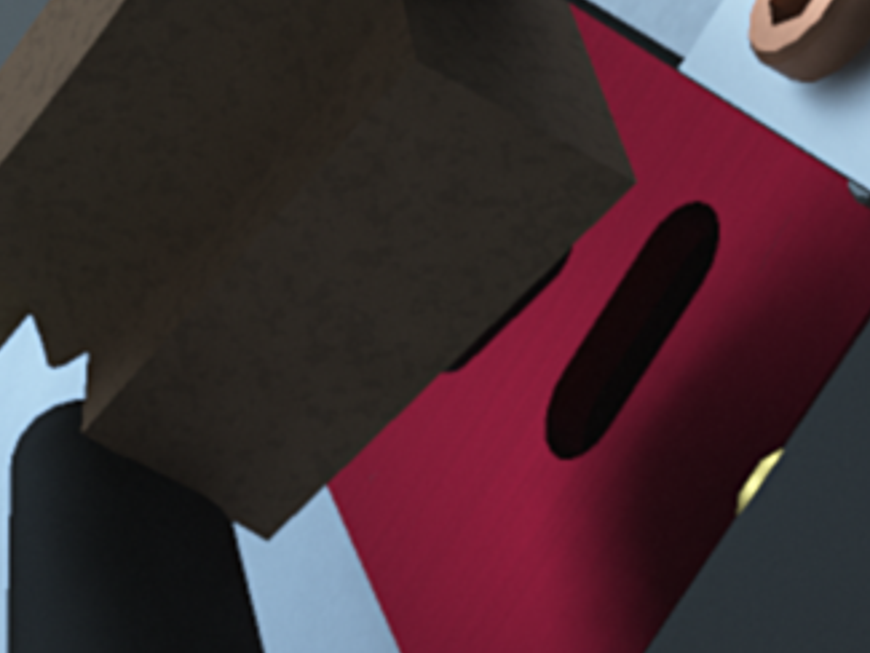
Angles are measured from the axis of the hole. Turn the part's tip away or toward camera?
toward

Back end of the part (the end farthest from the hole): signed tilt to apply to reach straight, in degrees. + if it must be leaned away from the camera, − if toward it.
5°

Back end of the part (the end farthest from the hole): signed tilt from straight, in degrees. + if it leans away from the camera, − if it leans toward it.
-5°

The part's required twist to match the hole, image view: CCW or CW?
CCW

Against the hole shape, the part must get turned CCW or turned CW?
CCW

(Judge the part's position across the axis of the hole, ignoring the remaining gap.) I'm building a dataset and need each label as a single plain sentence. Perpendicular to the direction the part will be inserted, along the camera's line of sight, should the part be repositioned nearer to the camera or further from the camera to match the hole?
It should be repositioned nearer to the camera.

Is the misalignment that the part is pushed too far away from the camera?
Yes

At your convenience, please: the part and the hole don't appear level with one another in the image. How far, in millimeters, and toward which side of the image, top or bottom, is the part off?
Toward the bottom, 3 mm

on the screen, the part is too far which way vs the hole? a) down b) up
a

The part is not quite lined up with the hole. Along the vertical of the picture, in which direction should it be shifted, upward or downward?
Upward

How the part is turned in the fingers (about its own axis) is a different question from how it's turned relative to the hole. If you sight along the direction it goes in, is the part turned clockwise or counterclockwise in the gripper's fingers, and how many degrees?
Clockwise, 19 degrees
